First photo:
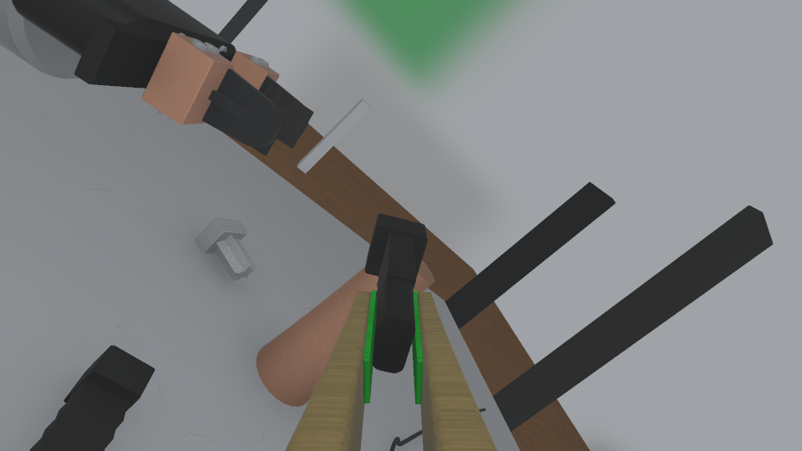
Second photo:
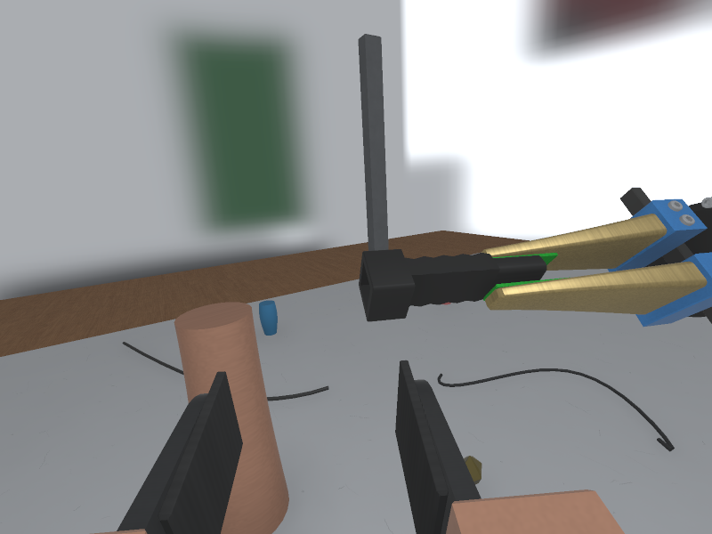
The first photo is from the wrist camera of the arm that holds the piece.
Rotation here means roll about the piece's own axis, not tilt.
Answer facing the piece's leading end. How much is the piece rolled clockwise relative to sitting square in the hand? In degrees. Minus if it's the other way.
-13.6
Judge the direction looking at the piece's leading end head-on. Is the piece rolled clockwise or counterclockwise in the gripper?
Counterclockwise
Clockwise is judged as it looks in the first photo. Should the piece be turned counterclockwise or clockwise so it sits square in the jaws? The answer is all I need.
Counterclockwise
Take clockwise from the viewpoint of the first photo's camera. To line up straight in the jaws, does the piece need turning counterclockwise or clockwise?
Counterclockwise
